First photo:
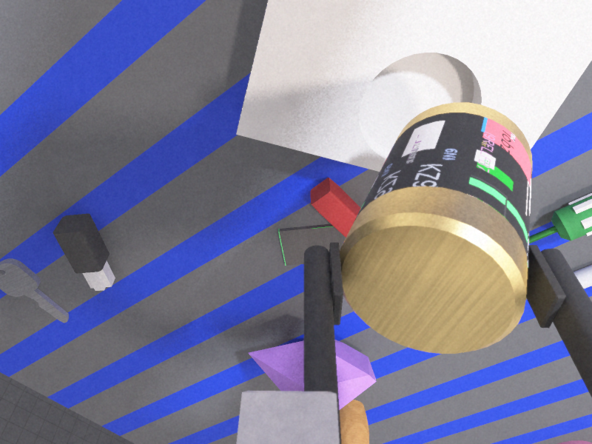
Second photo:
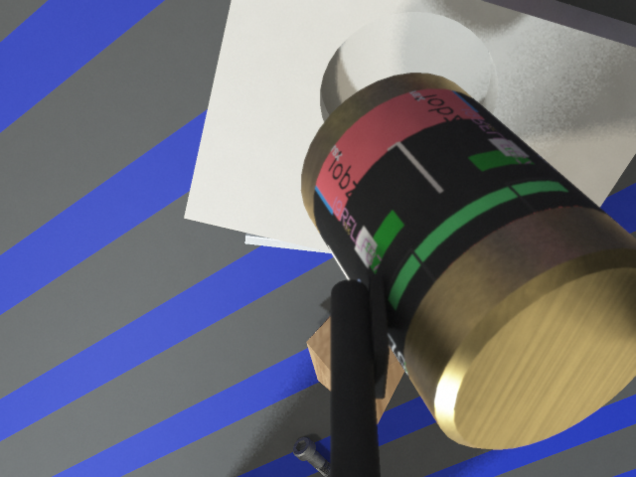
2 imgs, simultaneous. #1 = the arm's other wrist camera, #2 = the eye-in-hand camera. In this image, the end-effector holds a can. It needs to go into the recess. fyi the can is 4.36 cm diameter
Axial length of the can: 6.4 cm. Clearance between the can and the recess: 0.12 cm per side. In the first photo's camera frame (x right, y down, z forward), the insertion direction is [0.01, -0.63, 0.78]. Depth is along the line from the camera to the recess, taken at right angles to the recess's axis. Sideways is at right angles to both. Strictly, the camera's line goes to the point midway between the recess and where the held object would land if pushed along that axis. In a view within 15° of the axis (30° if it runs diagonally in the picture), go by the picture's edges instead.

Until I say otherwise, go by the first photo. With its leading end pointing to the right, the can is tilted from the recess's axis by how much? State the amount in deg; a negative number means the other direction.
18.3
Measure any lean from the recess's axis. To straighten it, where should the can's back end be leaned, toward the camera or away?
It should be leaned away from the camera.
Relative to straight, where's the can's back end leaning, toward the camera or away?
It's leaning toward the camera.
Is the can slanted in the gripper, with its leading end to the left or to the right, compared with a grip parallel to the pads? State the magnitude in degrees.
21.7° right
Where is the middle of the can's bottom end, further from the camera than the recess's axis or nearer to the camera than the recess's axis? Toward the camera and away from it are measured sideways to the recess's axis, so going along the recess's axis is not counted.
further
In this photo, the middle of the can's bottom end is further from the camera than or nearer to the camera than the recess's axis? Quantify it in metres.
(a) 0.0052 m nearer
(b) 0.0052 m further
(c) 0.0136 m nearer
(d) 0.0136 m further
b
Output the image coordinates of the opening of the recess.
(419, 112)
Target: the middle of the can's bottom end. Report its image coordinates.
(459, 162)
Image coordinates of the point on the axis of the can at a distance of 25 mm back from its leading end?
(447, 203)
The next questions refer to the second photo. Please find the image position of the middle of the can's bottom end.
(389, 160)
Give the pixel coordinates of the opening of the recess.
(408, 98)
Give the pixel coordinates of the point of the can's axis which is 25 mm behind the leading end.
(444, 225)
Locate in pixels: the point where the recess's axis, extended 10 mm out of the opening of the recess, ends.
(411, 117)
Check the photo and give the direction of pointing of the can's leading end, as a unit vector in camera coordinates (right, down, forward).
[-0.36, -0.59, 0.72]
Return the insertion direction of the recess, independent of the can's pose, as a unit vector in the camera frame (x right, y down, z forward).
[0.01, -0.63, 0.78]
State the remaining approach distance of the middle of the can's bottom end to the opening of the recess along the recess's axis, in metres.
0.0330 m
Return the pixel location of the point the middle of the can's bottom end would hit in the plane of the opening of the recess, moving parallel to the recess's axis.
(381, 92)
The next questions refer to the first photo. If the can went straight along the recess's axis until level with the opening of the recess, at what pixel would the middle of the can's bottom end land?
(437, 117)
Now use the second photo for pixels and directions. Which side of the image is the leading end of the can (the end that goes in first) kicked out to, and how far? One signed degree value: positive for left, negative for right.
21.1°
